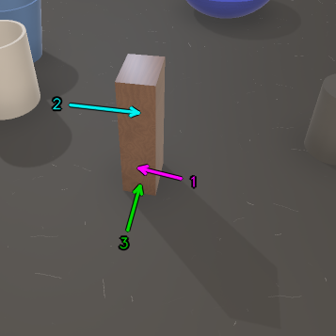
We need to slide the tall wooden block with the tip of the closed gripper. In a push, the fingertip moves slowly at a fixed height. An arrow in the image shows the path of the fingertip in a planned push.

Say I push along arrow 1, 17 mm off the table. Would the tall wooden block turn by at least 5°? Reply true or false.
true
